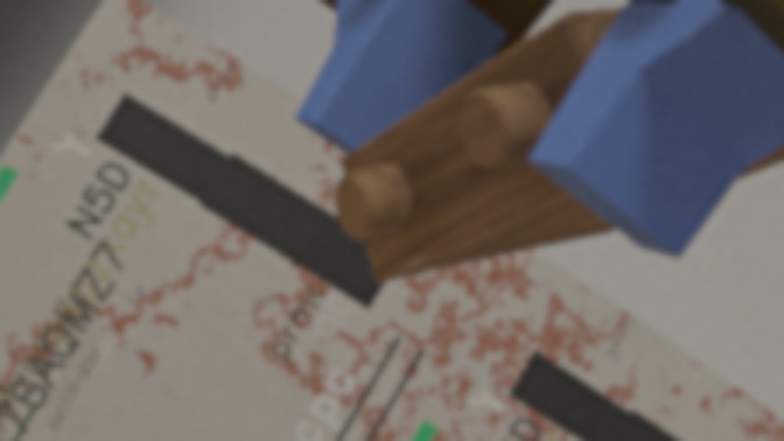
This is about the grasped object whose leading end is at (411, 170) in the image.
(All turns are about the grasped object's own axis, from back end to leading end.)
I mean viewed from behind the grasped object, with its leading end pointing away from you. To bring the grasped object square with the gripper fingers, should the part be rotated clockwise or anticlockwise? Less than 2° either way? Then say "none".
Anticlockwise
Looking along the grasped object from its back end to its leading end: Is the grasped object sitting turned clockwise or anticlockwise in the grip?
Clockwise
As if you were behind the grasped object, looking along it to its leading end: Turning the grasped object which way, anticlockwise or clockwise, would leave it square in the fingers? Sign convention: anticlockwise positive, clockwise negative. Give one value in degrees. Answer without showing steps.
23
